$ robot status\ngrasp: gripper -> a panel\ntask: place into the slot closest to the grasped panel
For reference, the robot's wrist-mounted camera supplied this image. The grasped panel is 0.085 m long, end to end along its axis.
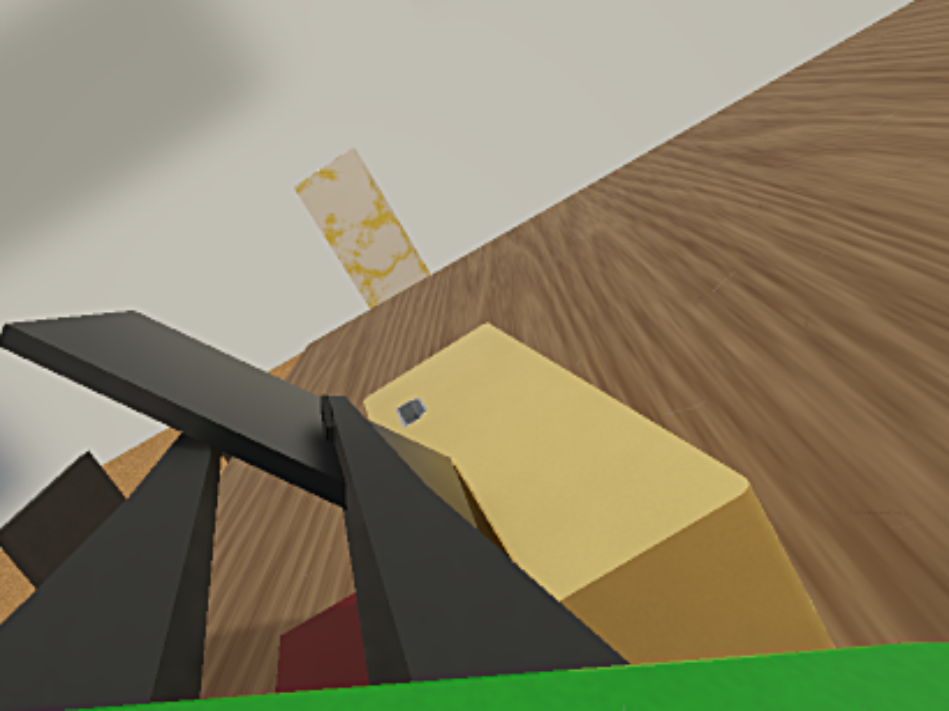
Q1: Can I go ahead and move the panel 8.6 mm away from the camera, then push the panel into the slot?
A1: Not yet. Tilt the panel's back end 32 degrees right and 12 degrees toward the camera, pivoting on its lower end. Then make that move, and push it straight in.

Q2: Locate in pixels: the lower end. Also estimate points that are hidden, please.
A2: (460, 502)

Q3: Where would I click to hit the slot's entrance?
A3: (470, 518)

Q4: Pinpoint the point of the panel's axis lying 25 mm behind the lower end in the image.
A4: (347, 449)

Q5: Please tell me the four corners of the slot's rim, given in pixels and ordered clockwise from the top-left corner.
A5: (432, 473), (452, 461), (526, 584), (496, 601)

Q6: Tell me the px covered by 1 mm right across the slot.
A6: 4.7

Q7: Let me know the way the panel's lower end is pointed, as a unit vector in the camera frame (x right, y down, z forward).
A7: [0.91, 0.42, -0.02]

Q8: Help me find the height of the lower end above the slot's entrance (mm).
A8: 8.7

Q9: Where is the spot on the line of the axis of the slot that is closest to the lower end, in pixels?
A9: (450, 486)

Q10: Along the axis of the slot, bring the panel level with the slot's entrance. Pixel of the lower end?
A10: (482, 536)

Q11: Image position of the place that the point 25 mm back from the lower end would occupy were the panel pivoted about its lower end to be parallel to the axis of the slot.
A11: (396, 402)
